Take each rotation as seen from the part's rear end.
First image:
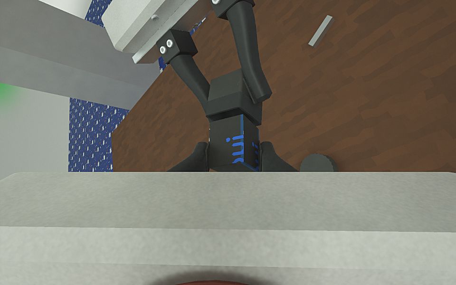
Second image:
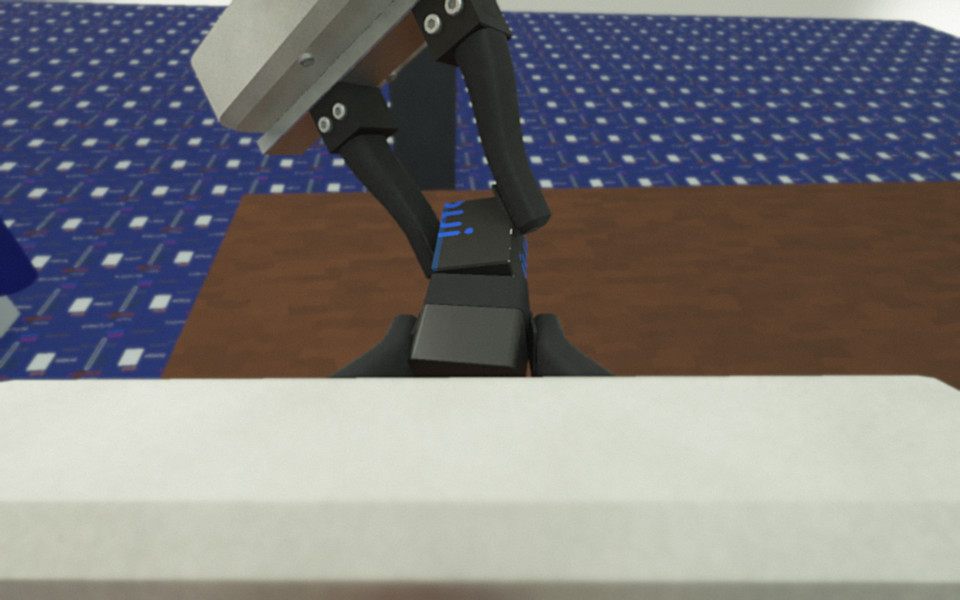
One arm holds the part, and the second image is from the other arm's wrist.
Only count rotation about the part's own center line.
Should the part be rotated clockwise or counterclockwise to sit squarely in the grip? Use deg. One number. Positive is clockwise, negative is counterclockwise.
26.4
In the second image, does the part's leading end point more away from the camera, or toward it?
toward
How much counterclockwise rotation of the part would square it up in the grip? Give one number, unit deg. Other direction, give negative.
-26.4
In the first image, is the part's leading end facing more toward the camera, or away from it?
away
